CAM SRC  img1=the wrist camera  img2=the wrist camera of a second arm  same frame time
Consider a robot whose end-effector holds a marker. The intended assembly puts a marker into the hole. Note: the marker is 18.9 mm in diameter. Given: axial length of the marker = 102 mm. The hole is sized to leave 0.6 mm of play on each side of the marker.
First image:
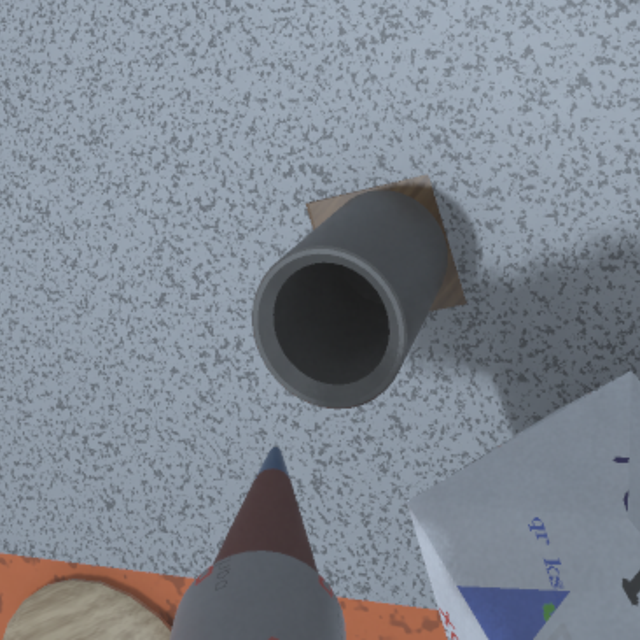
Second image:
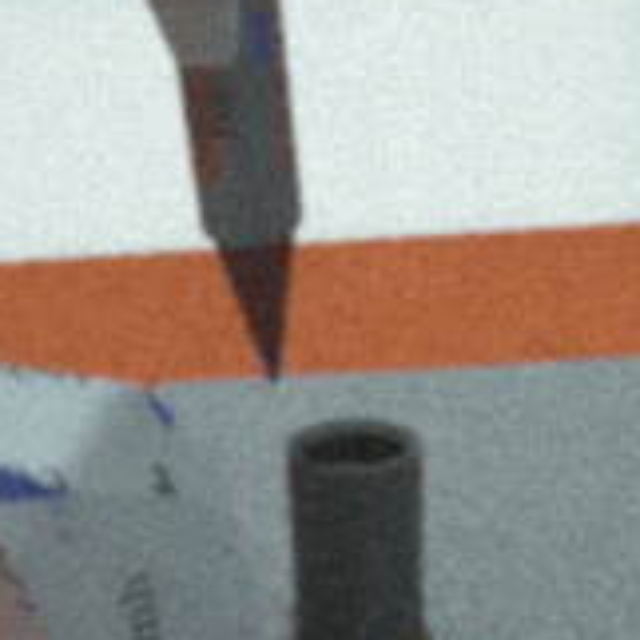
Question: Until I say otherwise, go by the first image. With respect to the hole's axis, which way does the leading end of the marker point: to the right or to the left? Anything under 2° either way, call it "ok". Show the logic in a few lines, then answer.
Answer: Leading end at (275, 453)
30 mm back along its center line: (263, 594)
If it were straight, that would be at (185, 585)
The difference has a component of 74.2 px to the right
At about 8.06 px/mm, that's 74.2 / 8.06 = 9.2 mm
Its back end leans asin(9.2 / 30) = 18° that way, so its leading end points to the left
Answer: Left

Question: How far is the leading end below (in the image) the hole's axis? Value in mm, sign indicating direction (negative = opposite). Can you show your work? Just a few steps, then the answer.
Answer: Leading end at (275, 453), hole at (326, 328)
Gap along the axis ≈ 10.3 mm
Pushed straight in, it lands at (297, 420)
Its miss has a component of 96.4 px toward the bottom of the picture
Scale that way ≈ 6.12 px/mm
Offset = 96.4 / 6.12 = 15.8 mm
Answer: 15.8
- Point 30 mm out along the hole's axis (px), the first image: (257, 416)
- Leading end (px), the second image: (274, 381)
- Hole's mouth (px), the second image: (353, 442)
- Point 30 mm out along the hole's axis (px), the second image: (347, 291)
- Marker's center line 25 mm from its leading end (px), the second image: (259, 273)
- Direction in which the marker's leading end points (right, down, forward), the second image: [0.07, 0.86, 0.50]
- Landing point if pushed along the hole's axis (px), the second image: (277, 430)
